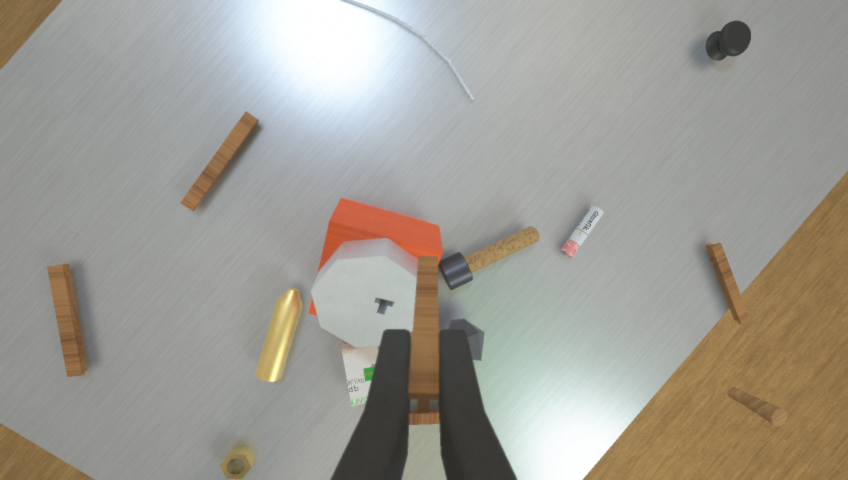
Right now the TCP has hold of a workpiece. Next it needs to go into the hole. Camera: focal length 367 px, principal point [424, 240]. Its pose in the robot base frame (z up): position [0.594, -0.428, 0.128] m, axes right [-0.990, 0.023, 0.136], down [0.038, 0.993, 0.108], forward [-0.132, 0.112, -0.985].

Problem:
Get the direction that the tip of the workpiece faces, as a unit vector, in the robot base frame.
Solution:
[-0.16, -0.38, -0.91]
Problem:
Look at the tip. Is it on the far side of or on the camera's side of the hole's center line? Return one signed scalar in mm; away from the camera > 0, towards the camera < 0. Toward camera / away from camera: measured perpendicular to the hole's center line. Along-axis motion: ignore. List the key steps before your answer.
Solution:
Tip at [428, 264], hole at [382, 307]
Gap along the axis ≈ 9.0 mm
Pushed straight in, it lands at [427, 254]
Its miss has a component of 53.6 px towards the camera
Scale that way ≈ 1.63 px/mm
Offset = 53.6 / 1.63 = 32.9 mm
Answer: -32.9
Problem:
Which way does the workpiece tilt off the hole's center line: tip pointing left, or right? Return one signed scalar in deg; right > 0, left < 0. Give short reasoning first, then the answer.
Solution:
Tip at [428, 264]
50 mm back along its center line: [425, 339]
If it were straight, that would be at [433, 335]
The difference has a component of 7.3 px left
At about 2.81 px/mm, that's 7.3 / 2.81 = 2.6 mm
Its tail end leans asin(2.6 / 50) = 3° that way, so its tip points right
Answer: +3
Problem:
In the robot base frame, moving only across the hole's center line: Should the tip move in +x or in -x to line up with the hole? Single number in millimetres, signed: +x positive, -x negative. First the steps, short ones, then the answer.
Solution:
Move right ≈ -22.0 mm, along [-0.99, 0.07, 0.09]
Move away from the camera ≈ 32.9 mm, along [0.03, 0.93, -0.35]
x: -22.0 × -0.99 + 32.9 × 0.03 = 22.8 mm
Answer: +22.8
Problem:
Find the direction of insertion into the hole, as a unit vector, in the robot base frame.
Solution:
[-0.11, -0.35, -0.93]
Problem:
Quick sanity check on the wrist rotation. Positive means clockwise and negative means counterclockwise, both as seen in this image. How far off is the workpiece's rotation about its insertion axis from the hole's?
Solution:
-18°
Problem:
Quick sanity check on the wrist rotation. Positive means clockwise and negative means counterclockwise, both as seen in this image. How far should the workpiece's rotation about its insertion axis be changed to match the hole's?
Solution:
18°
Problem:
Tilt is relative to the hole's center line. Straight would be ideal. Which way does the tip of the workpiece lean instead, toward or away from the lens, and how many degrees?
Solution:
Toward the lens, 2°
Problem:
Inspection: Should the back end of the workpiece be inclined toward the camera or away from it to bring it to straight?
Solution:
The back end should be inclined 2° toward the camera.
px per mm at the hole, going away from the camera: 1.5
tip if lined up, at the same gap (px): [381, 317]
